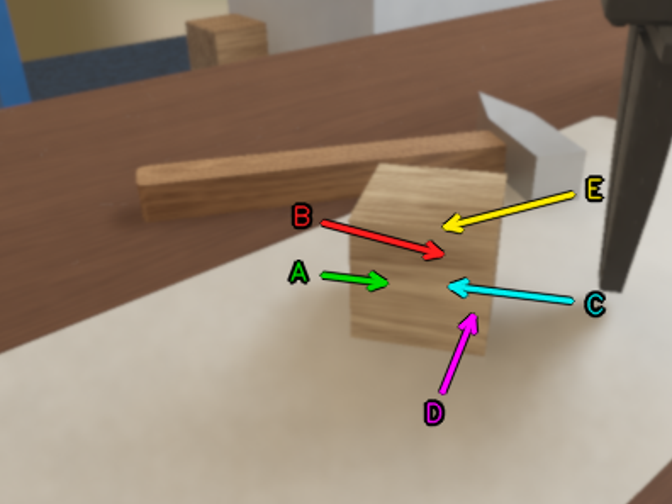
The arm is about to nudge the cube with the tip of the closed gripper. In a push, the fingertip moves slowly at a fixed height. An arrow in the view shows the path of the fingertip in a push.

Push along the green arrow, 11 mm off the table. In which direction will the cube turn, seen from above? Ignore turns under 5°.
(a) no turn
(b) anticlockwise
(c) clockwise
a
